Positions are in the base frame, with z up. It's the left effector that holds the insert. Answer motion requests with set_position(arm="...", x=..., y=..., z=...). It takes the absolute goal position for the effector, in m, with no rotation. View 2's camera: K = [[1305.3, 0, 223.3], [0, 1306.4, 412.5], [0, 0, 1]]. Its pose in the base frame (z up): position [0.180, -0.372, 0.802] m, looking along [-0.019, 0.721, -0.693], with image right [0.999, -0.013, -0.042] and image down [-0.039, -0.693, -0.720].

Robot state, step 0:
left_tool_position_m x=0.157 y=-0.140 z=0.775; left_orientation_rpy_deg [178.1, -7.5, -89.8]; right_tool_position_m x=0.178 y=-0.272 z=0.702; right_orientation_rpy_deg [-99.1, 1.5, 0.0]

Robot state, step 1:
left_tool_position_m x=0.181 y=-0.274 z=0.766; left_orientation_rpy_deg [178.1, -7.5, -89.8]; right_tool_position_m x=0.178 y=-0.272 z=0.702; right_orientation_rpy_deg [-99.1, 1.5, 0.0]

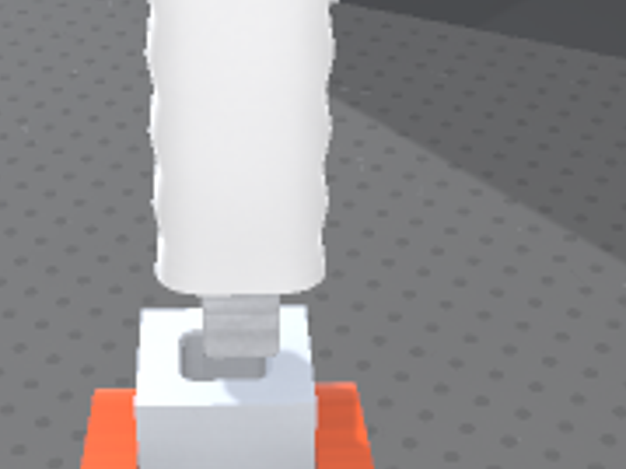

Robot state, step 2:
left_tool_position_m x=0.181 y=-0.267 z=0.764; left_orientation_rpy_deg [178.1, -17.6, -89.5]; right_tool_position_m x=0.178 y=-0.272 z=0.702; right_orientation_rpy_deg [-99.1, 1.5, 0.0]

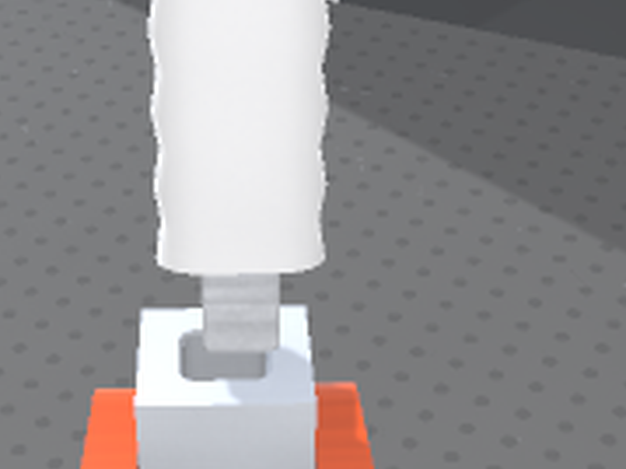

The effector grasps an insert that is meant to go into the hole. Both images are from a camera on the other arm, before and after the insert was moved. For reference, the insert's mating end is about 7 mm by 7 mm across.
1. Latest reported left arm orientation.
[178.1, -17.6, -89.5]
